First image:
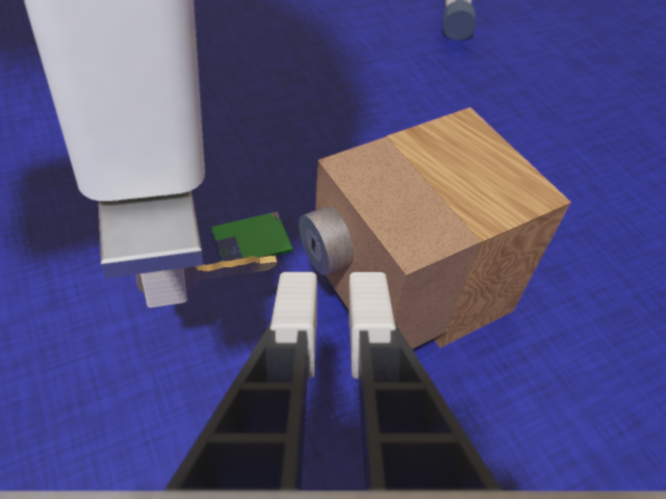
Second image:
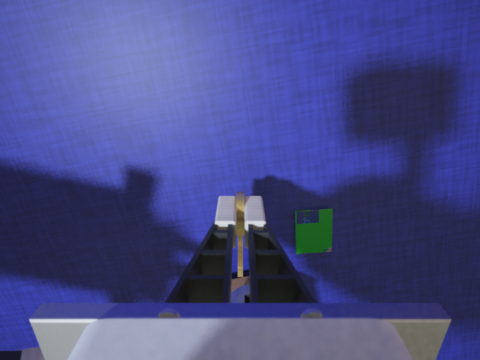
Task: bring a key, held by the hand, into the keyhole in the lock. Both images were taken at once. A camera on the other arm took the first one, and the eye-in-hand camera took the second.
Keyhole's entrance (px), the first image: (313, 245)
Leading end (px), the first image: (275, 260)
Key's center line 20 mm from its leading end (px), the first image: (219, 268)
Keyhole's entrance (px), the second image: (247, 298)
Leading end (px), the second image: (240, 275)
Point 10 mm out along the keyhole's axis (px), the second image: (242, 284)
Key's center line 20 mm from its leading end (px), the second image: (240, 244)
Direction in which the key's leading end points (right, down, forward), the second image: [0.00, 0.92, 0.40]
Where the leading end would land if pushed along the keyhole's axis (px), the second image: (247, 298)
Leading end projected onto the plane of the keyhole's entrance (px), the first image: (313, 245)
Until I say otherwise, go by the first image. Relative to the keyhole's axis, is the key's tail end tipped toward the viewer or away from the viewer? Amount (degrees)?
Away, 5°
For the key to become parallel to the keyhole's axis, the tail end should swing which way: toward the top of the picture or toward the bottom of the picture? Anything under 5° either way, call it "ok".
Down
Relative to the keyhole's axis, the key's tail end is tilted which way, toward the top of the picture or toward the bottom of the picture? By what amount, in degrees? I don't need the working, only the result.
Up, 14°
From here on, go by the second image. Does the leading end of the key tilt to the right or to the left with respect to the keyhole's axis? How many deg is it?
Left, 13°
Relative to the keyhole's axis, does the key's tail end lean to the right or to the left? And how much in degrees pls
Right, 13°
